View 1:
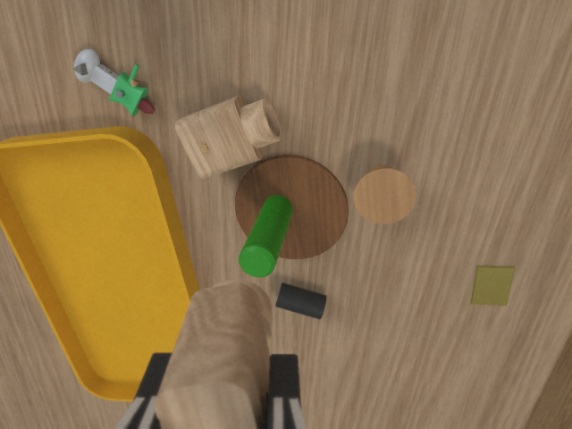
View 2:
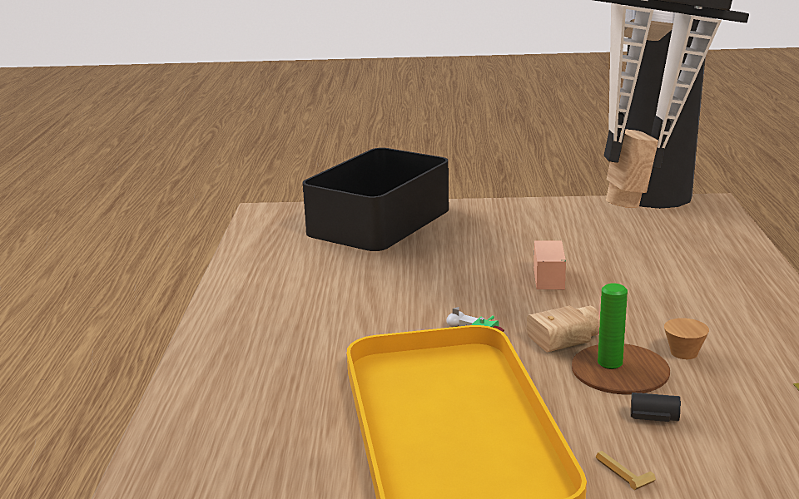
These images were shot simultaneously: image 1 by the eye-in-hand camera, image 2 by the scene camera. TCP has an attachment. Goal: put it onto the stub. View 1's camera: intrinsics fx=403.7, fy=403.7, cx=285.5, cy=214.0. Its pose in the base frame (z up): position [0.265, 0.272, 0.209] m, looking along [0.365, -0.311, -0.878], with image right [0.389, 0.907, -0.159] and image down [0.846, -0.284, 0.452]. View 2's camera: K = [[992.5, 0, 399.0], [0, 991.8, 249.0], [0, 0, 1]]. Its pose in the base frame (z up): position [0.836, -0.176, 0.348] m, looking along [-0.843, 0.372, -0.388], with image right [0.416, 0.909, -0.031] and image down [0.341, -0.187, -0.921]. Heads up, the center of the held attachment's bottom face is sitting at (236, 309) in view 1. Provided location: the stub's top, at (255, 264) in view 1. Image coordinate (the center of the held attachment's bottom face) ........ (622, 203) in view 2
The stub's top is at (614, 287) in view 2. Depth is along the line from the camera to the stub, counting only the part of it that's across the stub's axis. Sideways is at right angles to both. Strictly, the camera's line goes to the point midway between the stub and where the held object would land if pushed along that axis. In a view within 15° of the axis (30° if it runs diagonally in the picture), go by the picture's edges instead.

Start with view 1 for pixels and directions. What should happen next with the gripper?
Swing the attachment's tail end 8 degrees left and 8 degrees farther from the camera, pivoting on its leading end. Move the attachment 20.5 mm farther from the camera. Then slide it straight on.
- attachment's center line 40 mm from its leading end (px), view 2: (635, 144)
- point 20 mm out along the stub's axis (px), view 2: (616, 260)
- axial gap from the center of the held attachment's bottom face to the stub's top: 52.7 mm
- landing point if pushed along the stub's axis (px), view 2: (618, 275)
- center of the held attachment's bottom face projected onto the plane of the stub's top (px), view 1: (269, 227)
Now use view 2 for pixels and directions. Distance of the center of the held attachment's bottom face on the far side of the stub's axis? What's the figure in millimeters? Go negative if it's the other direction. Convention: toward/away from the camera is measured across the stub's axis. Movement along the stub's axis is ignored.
20.4
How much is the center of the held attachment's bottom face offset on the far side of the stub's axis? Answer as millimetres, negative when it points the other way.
20.4
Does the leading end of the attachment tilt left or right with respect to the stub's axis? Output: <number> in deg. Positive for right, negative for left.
-9
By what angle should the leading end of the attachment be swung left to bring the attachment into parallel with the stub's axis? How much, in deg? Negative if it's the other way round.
-9
